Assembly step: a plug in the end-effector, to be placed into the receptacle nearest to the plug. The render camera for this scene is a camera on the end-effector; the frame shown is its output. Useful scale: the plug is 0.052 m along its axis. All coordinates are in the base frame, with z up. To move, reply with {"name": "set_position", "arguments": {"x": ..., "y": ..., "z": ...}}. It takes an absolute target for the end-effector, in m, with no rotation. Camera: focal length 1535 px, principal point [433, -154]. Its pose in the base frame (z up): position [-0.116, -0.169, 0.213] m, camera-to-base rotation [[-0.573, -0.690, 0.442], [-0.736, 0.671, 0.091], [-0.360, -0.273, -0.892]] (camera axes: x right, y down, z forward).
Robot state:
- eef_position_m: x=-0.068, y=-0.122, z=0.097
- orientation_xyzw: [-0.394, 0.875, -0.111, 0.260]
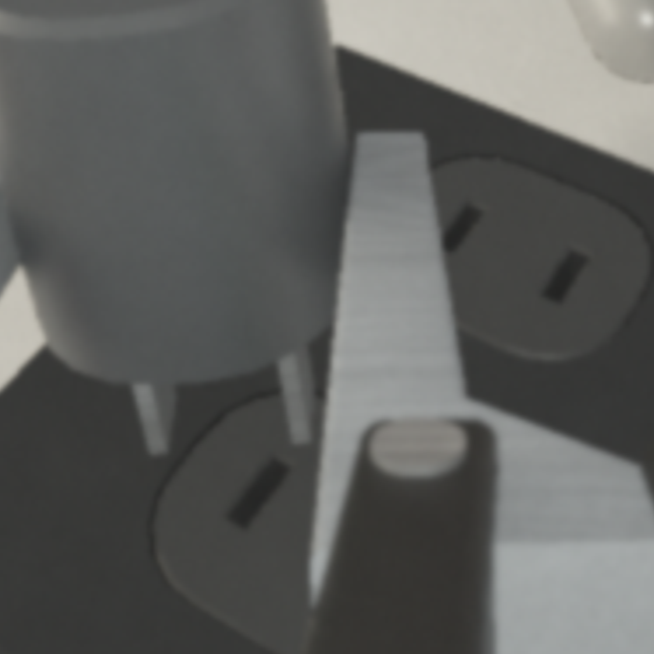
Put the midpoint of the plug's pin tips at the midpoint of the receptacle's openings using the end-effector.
{"name": "set_position", "arguments": {"x": -0.079, "y": -0.122, "z": 0.093}}
